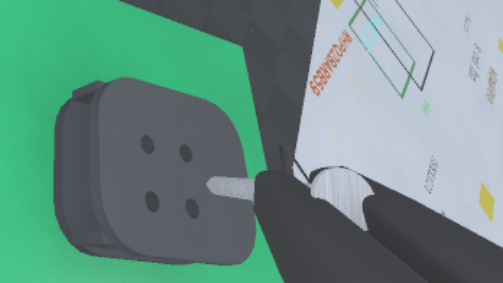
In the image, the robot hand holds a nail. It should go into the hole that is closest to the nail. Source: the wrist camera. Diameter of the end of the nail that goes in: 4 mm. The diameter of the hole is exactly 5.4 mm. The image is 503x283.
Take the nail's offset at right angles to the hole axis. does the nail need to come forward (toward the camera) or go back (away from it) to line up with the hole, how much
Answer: back, 2 mm
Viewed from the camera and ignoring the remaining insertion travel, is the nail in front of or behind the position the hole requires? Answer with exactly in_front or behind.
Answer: in_front
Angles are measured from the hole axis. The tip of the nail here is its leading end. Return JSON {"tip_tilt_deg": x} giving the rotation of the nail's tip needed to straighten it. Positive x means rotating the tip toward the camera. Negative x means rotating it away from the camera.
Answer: {"tip_tilt_deg": 31}
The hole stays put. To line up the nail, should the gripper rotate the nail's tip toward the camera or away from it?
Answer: Rotate the tip 31° toward the camera.
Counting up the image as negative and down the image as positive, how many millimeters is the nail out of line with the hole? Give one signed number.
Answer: -2 mm
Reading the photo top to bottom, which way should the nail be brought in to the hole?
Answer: Toward the bottom
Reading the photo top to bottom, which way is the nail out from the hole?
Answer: Toward the top
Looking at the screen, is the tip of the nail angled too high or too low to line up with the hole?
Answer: Too high
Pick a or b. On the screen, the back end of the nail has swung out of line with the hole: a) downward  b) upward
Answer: a
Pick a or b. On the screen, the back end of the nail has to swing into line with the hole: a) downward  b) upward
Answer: b
